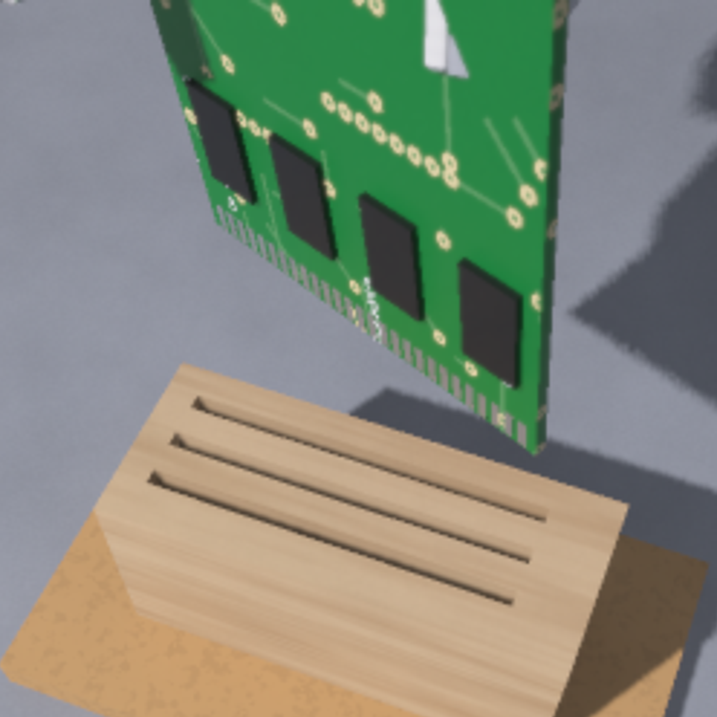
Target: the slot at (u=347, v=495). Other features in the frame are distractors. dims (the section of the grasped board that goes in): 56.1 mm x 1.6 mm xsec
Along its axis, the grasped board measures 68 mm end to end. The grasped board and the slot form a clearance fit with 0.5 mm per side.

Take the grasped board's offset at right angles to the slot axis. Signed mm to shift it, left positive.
3.2 mm

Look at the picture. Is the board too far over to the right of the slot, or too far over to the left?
right

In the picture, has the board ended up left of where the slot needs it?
No

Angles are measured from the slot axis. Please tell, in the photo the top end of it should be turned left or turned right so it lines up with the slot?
right

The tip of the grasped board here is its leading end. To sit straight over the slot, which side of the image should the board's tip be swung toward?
Left

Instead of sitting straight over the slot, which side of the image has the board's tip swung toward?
Right

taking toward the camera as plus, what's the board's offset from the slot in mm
-1.7 mm

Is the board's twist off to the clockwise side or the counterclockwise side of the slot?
clockwise

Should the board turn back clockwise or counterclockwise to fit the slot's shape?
counterclockwise

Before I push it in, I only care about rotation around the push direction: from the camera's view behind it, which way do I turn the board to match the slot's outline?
Counterclockwise
